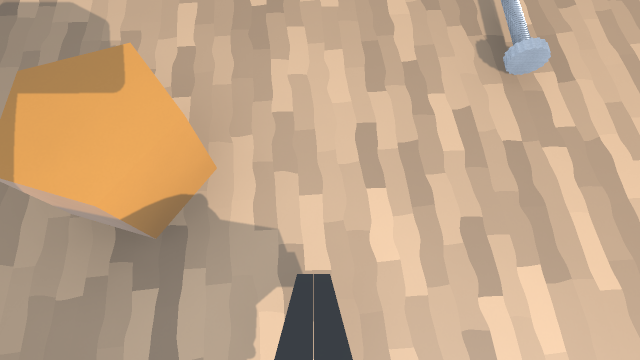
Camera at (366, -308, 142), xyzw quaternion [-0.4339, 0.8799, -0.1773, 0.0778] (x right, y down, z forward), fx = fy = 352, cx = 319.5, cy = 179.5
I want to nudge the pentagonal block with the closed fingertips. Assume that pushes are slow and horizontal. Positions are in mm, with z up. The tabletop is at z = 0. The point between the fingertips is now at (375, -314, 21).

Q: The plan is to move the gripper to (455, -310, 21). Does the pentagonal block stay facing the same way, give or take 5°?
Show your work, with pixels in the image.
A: The push goes from (313, 288) to (181, 127).
In the image, it goes mostly up.
The center of mass is at (117, 147).
The push's line passes right of the center of mass.
Pushing up, right of the center of mass, turns it counterclockwise.
Answer: No.
